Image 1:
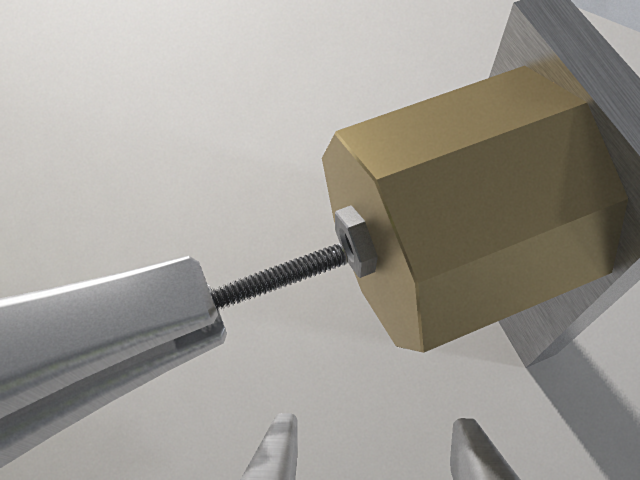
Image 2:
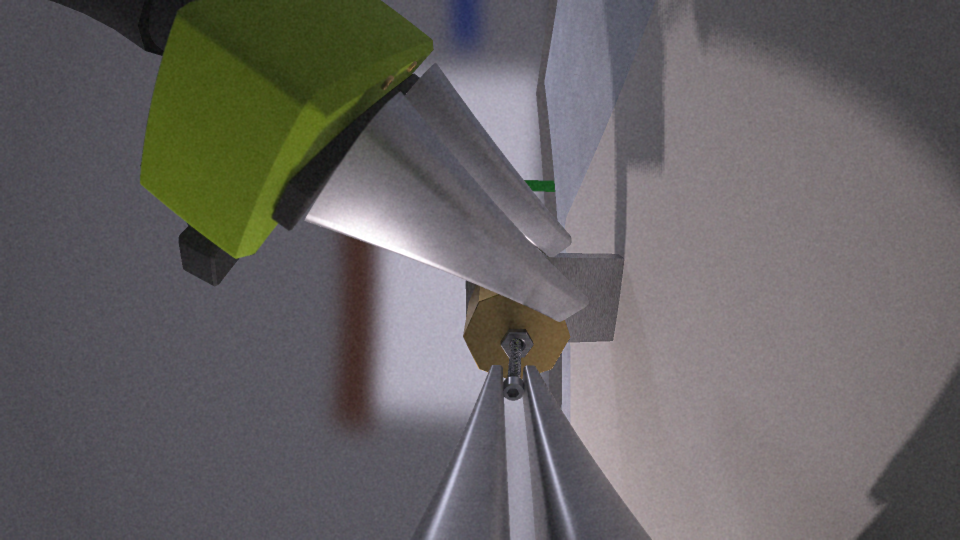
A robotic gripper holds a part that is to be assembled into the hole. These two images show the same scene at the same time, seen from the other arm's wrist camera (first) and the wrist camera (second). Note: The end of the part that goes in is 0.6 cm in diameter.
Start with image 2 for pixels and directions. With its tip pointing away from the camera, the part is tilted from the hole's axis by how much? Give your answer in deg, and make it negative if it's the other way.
2
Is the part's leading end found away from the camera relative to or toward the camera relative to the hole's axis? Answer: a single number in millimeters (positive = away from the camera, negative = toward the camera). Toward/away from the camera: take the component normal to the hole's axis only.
-2.3
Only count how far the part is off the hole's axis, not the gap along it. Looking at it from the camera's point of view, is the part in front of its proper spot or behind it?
front
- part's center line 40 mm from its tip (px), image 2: [513, 386]
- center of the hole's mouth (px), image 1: [346, 245]
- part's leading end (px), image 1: [343, 253]
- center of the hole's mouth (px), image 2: [517, 345]
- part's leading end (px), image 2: [516, 343]
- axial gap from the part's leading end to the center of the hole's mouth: 1.9 mm
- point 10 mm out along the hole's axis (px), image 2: [518, 354]
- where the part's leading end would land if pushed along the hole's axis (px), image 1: [350, 250]
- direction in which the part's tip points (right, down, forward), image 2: [0.11, -0.26, 0.96]
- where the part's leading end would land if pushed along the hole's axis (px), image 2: [515, 341]
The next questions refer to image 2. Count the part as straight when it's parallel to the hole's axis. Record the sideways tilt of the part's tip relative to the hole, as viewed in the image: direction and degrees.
Right, 5°
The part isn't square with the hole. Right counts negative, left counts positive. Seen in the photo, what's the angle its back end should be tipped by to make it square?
-5°
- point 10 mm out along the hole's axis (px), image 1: [309, 259]
